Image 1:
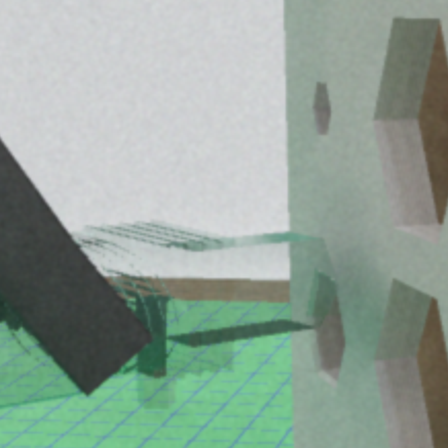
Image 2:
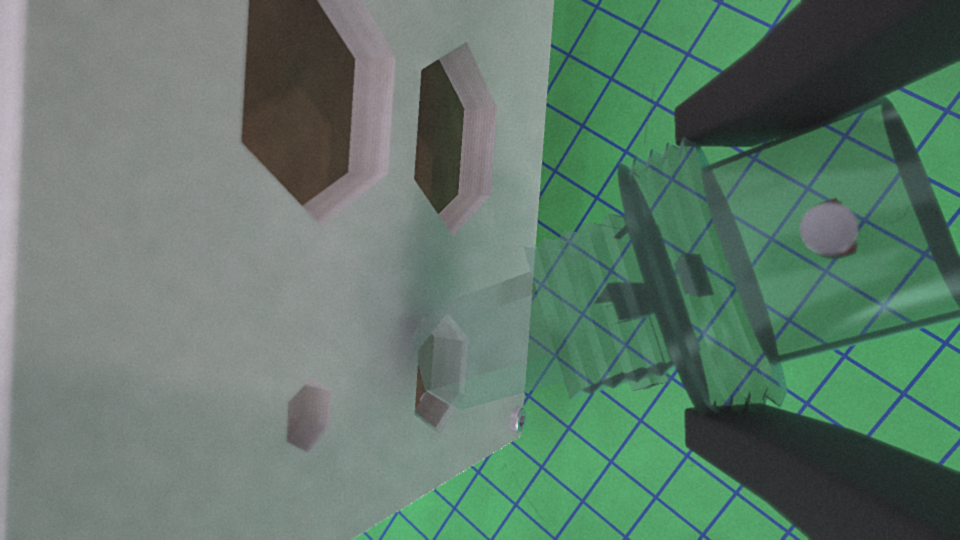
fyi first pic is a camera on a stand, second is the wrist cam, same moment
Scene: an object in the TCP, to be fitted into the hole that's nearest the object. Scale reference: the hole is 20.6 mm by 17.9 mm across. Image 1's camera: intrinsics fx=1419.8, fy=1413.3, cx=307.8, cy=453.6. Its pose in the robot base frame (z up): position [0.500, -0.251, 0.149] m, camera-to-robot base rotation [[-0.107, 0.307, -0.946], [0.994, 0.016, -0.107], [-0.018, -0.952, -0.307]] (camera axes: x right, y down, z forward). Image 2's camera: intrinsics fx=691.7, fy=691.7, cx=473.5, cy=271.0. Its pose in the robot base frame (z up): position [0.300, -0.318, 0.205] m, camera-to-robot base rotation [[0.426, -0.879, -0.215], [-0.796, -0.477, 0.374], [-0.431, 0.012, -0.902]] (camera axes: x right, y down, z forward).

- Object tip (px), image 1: (306, 279)
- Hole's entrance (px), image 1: (325, 328)
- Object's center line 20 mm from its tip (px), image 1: (213, 290)
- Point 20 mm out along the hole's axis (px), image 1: (215, 338)
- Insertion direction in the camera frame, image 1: [0.95, -0.11, 0.28]
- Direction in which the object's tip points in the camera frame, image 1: [0.76, -0.17, 0.63]
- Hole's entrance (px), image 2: (443, 373)
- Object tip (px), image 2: (441, 359)
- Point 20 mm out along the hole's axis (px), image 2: (546, 390)
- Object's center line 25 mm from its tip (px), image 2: (576, 316)
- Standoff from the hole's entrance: 5 mm
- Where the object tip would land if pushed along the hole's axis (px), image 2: (417, 355)
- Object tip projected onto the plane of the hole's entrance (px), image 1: (332, 277)
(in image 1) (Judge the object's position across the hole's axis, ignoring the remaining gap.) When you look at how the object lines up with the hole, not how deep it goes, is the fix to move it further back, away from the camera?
Yes
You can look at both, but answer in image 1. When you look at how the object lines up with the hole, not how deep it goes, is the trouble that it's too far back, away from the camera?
No
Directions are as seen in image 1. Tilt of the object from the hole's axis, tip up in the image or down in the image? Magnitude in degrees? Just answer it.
3° up
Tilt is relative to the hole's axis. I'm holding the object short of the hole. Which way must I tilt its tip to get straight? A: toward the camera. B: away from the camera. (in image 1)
A
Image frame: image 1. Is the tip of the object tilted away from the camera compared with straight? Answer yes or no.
yes
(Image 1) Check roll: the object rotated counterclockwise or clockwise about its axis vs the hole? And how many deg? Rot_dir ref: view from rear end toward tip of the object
1° clockwise
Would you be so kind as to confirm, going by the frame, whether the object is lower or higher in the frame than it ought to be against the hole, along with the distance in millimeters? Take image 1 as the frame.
Higher, 9 mm
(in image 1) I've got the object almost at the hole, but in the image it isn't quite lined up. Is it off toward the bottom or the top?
top
